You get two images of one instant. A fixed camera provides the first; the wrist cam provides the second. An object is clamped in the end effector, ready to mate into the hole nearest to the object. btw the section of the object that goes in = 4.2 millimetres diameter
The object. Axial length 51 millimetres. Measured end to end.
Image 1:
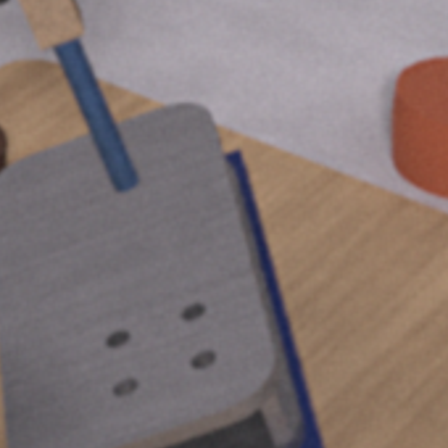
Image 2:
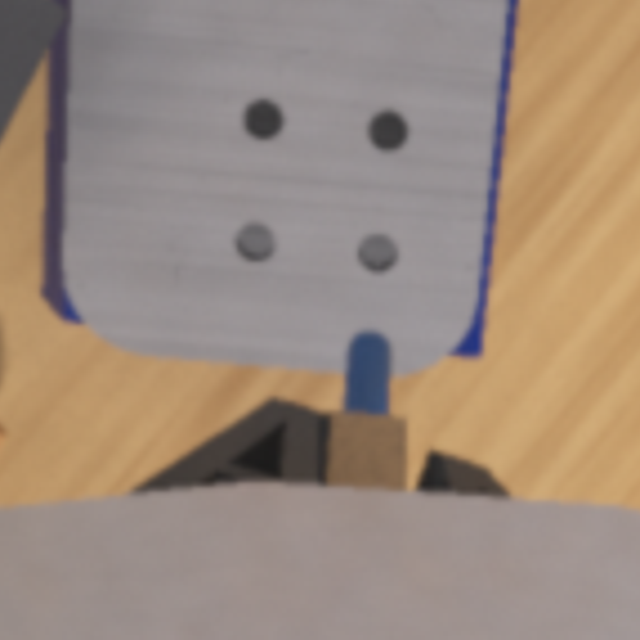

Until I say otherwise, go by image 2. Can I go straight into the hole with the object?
Yes. It's lined up and straight, so guide it straight in.
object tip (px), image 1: [126, 183]
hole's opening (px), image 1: [203, 359]
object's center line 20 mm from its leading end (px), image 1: [81, 78]
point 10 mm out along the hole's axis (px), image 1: [183, 313]
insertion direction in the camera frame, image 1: [0.33, 0.77, 0.55]
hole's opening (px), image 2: [377, 253]
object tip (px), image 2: [369, 351]
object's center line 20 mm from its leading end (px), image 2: [365, 419]
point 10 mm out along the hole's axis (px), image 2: [375, 277]
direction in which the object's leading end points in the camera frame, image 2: [-0.01, -0.36, 0.93]
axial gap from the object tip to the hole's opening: 36.7 mm
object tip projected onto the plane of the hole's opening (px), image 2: [377, 252]
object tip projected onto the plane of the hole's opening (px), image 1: [203, 359]
